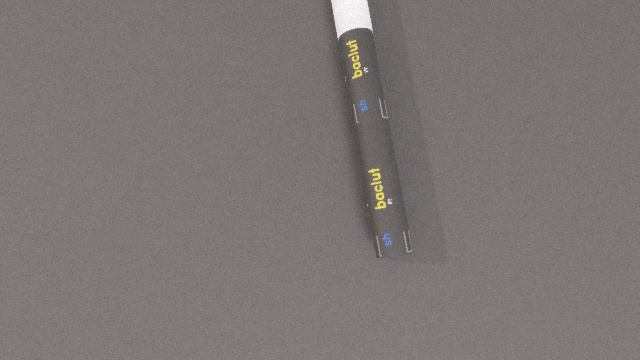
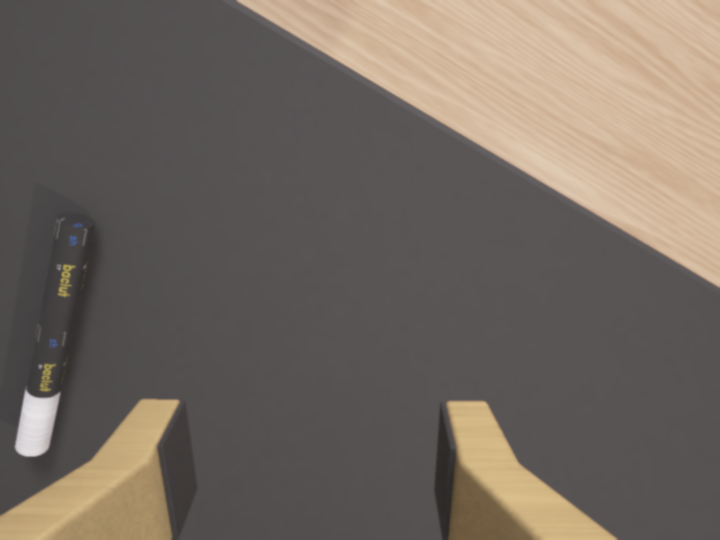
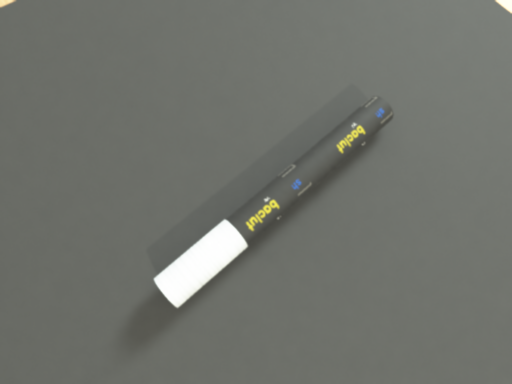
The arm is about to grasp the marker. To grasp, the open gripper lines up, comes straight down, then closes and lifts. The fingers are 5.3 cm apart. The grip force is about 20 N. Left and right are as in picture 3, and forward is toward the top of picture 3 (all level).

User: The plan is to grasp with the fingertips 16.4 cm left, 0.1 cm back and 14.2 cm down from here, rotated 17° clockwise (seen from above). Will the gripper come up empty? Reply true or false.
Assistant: true
